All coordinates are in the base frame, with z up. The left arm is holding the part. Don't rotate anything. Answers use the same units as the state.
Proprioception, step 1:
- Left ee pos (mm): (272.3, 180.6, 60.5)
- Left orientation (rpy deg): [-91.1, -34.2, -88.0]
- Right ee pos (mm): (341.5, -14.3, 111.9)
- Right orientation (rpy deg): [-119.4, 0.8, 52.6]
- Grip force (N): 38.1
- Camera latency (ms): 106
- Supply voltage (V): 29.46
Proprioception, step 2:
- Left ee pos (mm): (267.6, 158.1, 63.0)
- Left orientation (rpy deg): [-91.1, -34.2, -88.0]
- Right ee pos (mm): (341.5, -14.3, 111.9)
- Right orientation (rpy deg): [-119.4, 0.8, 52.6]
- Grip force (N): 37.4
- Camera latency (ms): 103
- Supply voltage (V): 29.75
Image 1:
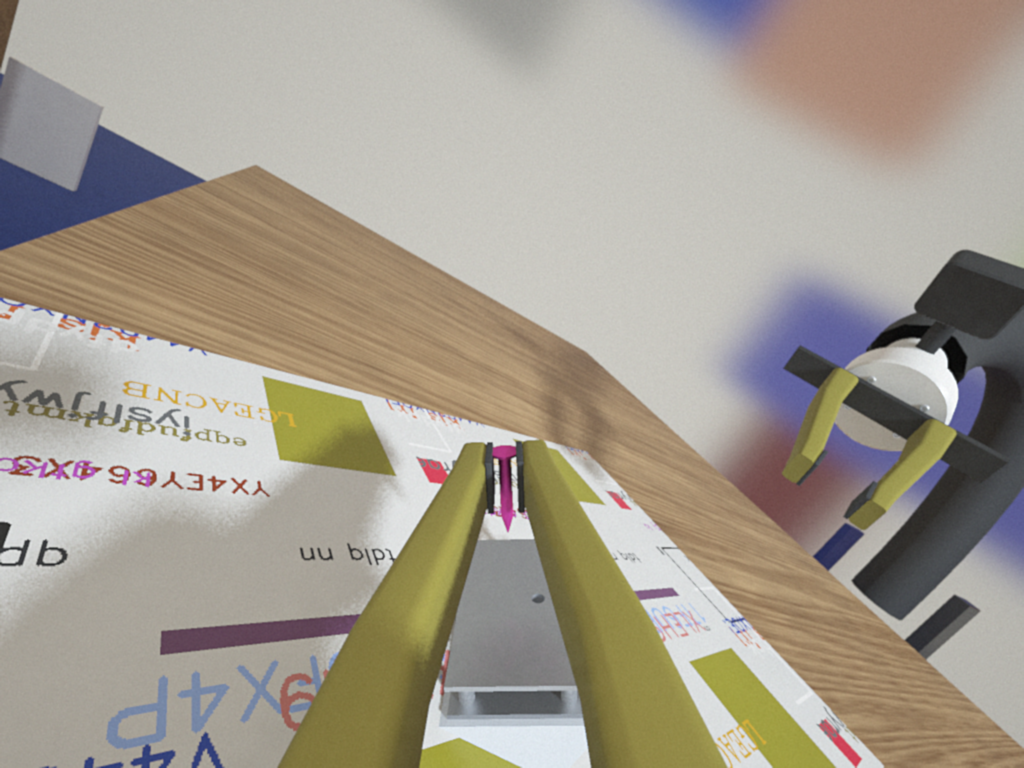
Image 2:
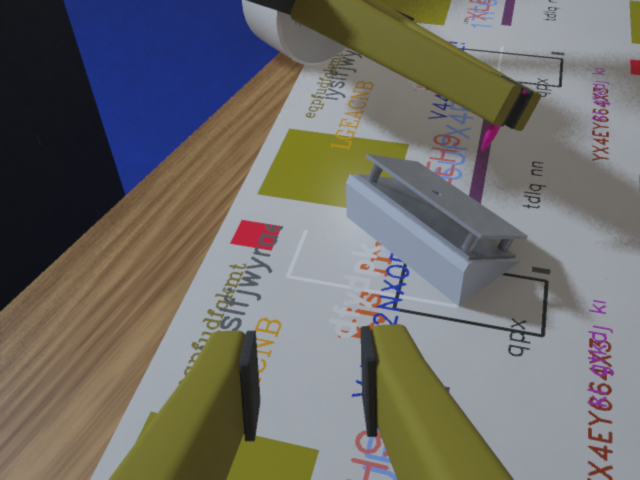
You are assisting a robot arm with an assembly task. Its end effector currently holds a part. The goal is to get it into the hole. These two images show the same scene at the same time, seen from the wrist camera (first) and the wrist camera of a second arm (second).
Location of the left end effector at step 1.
(272.3, 180.6, 60.5)

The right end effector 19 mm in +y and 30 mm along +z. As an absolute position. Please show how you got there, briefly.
Now at (341.5, -14.3, 111.9)
Move by (0.0, 19.0, 30.0)
x: 341.5 + 0.0 = 341.5
y: -14.3 + 19.0 = 4.7
z: 111.9 + 30.0 = 141.9
Answer: (341.5, 4.7, 141.9)
